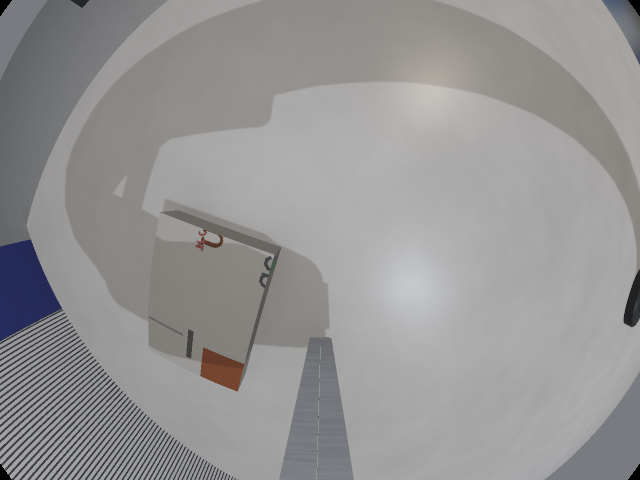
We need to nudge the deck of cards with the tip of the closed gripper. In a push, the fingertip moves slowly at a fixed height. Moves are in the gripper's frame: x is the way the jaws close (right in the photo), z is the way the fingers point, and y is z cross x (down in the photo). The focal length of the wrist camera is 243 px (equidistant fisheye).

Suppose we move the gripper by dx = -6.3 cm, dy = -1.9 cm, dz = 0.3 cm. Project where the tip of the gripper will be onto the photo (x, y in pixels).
(209, 306)

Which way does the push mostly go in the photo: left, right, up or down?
left

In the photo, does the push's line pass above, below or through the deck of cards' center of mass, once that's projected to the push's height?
Through it

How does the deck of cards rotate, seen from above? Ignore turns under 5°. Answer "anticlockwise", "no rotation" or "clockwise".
no rotation

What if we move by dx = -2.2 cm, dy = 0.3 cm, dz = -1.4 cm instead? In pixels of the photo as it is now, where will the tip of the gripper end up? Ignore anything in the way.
(278, 364)
